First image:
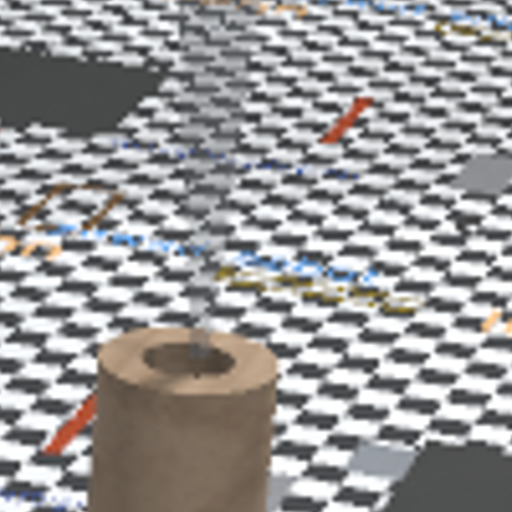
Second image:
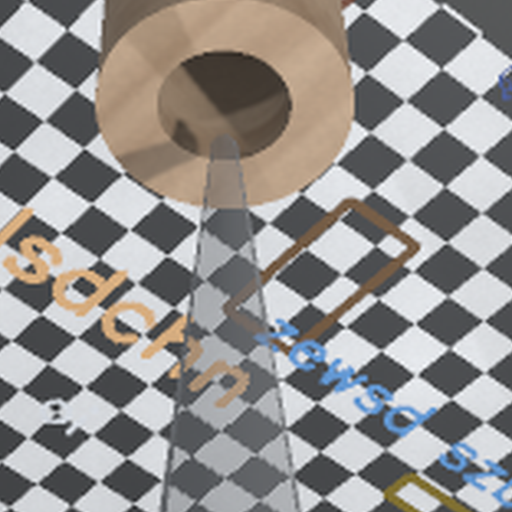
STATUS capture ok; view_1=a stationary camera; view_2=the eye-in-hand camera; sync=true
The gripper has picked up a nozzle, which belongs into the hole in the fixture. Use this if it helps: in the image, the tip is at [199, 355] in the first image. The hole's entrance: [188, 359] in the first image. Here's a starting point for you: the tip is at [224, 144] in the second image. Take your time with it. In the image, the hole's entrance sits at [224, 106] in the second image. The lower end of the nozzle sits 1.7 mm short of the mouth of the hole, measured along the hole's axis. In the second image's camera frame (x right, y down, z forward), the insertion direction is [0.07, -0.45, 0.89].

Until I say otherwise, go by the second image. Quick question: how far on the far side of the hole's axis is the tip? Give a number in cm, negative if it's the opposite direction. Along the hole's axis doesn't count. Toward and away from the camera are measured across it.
0.29

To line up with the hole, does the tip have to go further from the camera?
No

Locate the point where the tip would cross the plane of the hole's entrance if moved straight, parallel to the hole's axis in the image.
[224, 132]

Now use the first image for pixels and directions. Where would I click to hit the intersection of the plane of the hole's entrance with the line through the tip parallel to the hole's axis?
[198, 368]

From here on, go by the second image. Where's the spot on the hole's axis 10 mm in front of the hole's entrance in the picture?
[225, 176]

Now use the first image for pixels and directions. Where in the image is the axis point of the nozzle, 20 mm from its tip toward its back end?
[207, 200]

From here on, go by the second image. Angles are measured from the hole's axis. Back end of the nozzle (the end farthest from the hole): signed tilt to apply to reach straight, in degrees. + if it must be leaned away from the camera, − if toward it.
3°

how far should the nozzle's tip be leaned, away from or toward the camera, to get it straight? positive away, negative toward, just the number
-3°

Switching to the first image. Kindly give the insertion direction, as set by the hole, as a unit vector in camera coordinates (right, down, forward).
[-0.02, 0.90, 0.43]

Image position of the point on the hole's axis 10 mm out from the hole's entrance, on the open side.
[194, 285]

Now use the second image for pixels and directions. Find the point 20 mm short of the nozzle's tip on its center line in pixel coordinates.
[226, 288]

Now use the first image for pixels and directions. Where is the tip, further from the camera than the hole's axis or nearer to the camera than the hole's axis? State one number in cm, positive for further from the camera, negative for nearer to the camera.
-0.26
